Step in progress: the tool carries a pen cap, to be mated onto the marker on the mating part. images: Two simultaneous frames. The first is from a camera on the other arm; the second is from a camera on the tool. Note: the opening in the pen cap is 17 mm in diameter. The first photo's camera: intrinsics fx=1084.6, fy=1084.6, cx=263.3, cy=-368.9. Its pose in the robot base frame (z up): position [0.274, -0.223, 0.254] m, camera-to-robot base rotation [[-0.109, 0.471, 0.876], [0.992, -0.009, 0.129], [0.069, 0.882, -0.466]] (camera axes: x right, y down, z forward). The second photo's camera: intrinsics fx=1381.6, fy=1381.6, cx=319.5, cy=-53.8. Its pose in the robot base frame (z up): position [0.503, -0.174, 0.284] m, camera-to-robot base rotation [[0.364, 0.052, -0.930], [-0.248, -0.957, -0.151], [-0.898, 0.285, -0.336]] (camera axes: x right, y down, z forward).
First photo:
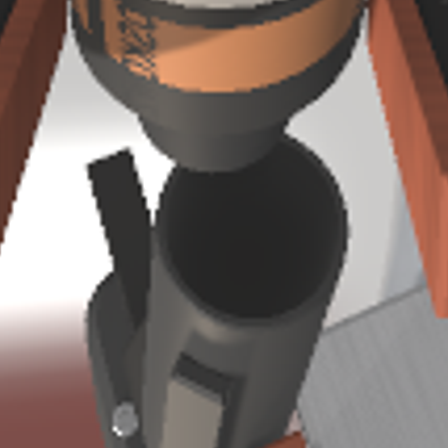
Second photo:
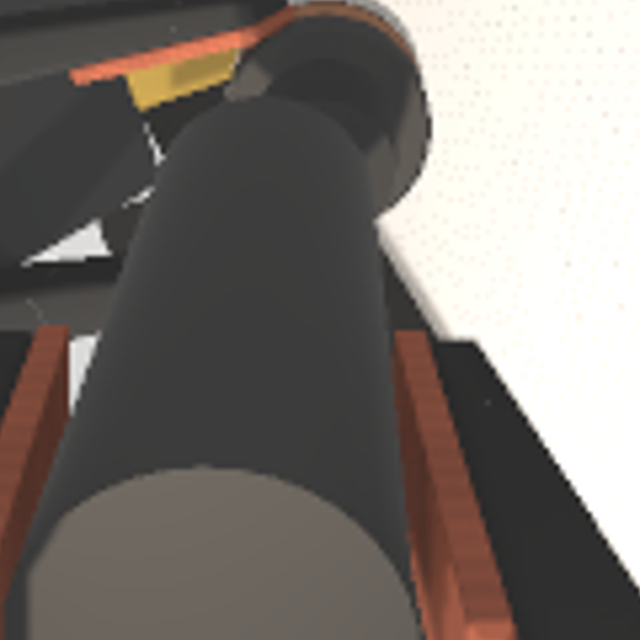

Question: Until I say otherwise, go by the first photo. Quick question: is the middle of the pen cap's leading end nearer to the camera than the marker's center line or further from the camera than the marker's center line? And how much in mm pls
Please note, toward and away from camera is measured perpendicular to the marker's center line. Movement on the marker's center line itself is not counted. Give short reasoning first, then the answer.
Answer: The first photo: leading end at (252, 220), marker at (214, 145)
The second photo: leading end at (263, 202), marker at (321, 202)
Let g be the gap along the axis, d the offset away from the first photo's camera, and s the offset to the right in the first photo
s ≈ 4.1 mm
In the first photo it looks 6.5 mm out along the axis: 0.43 g - 0.9 d + 0.04 s = 6.5
In the second photo it looks -5.0 mm across the axis (right is positive): 0.91 d - 0.42 s = -5.0
Solving: g = 7.2 mm, d = -3.6 mm
Answer: 3.6 mm nearer
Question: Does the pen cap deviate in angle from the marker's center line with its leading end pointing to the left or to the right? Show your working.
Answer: Leading end at (252, 220)
50 mm back along its center line: (218, 392)
If it were straight, that would be at (238, 390)
The difference has a component of 20.3 px to the left
At about 7.94 px/mm, that's 20.3 / 7.94 = 2.6 mm
Its rear end leans asin(2.6 / 50) = 3° that way, so its leading end points to the right
Answer: right
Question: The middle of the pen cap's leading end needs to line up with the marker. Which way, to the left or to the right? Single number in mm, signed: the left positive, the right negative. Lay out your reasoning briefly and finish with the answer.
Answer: Leading end at (252, 220), marker at (214, 145)
Gap along the axis ≈ 7.4 mm
Pushed straight on, it lands at (255, 186)
Its miss has a component of 43.3 px to the right
Scale that way ≈ 10.67 px/mm
Offset = 43.3 / 10.67 = 4.1 mm
Answer: 4.1
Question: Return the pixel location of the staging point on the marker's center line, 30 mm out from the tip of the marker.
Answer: (210, 271)
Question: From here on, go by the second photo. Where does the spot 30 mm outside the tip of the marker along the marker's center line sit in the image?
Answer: (315, 337)
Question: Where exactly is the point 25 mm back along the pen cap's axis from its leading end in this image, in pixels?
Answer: (247, 334)
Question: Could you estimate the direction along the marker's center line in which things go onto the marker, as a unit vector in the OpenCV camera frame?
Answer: [0.02, -0.13, 0.99]
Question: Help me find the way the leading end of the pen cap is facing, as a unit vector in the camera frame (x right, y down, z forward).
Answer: [0.00, -0.17, 0.98]
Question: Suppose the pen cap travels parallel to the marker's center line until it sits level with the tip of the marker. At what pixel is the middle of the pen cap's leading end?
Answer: (268, 177)
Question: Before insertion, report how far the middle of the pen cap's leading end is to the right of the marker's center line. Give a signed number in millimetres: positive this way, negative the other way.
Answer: -5.1
